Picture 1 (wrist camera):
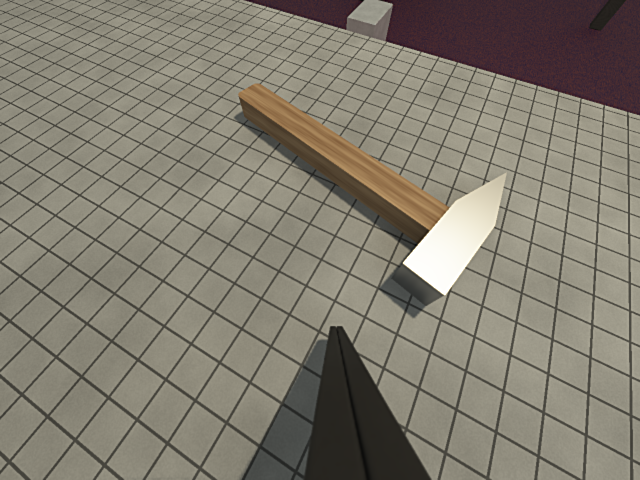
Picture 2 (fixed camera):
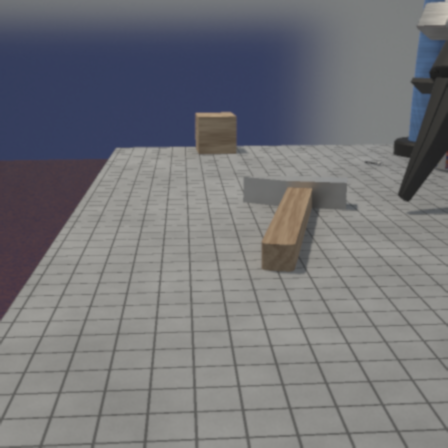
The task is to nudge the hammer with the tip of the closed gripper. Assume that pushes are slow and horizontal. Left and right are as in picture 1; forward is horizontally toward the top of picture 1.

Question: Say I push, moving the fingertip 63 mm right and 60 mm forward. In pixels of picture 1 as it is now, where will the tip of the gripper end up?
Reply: (435, 232)

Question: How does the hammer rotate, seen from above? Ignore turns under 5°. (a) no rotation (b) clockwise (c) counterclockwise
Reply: a

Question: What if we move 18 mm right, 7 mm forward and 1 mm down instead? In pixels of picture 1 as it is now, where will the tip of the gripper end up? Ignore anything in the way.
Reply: (369, 321)

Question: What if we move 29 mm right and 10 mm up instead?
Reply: (397, 333)
